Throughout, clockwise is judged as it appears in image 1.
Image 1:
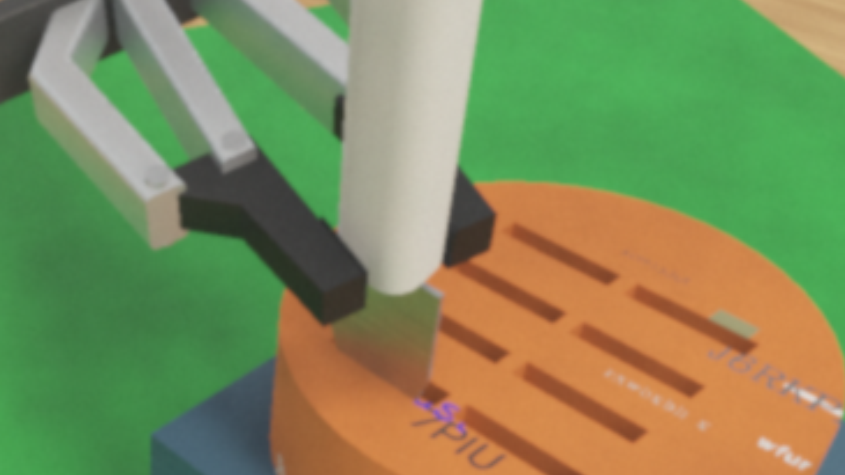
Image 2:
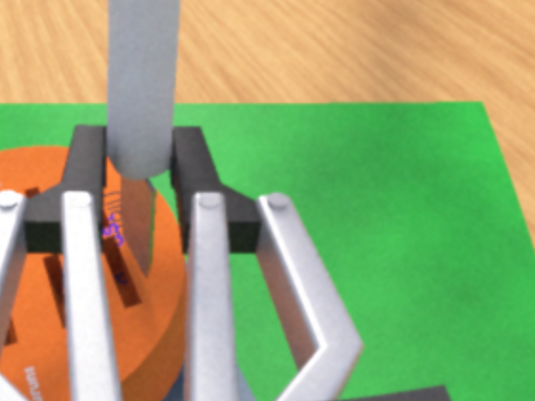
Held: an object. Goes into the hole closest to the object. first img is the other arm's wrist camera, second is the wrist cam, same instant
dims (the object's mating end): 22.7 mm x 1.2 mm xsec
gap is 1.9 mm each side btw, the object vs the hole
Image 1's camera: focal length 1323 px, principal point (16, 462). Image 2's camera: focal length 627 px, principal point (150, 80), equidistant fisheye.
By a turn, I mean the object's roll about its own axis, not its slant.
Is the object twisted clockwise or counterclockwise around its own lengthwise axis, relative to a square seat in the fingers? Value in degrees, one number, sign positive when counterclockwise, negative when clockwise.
19
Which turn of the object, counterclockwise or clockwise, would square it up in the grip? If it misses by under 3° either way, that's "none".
clockwise
